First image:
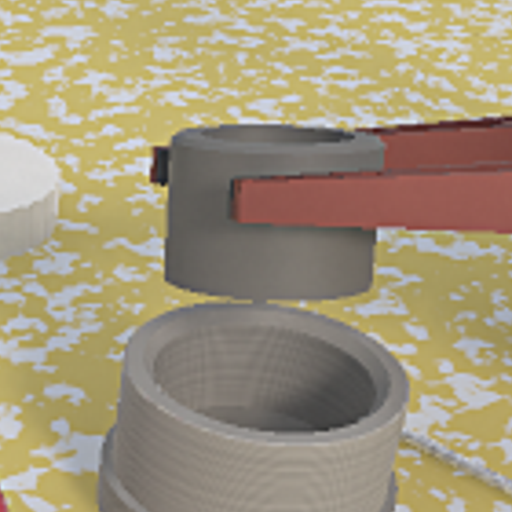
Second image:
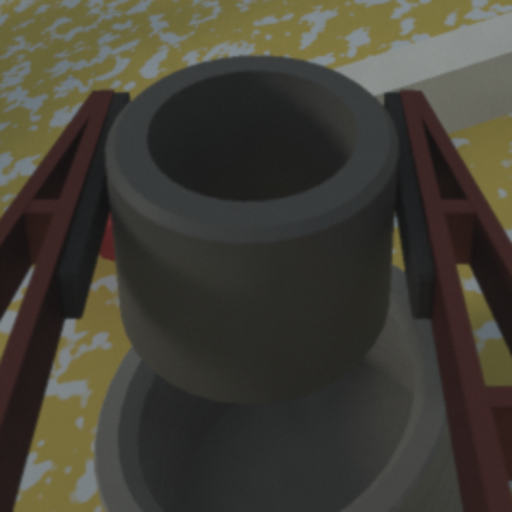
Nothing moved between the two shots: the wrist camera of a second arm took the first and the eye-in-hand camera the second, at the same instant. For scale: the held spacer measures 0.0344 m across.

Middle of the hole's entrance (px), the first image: (265, 367)
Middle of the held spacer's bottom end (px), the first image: (266, 280)
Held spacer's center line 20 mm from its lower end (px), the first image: (275, 158)
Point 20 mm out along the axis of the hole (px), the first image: (284, 262)
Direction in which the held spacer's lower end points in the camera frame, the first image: [0.00, 0.94, 0.34]
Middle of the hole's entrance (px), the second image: (270, 382)
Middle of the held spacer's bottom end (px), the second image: (255, 283)
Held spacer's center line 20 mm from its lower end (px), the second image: (253, 155)
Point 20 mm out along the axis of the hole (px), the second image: (225, 269)
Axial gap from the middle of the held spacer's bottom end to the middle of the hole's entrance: 15.4 mm
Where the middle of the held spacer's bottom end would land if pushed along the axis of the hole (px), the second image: (288, 368)
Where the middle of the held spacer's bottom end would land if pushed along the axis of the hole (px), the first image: (252, 360)
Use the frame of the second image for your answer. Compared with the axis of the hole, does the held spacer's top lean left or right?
Right
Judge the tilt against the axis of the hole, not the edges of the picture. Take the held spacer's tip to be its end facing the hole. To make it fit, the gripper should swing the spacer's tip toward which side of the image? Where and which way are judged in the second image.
Right
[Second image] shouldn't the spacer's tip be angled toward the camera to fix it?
yes
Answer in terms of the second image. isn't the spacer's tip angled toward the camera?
no
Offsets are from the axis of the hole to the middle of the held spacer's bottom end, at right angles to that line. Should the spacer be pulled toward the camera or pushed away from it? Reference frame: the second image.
pulled
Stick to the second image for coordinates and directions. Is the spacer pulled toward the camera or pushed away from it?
pushed
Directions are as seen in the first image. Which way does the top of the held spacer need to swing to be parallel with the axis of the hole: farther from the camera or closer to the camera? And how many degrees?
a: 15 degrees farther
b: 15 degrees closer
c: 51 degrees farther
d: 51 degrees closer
b
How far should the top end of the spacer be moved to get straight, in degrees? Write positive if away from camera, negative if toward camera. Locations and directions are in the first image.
-15°
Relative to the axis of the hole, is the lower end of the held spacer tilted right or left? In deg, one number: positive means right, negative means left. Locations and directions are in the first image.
6
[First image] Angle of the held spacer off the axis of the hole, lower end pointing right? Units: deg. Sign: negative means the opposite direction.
6
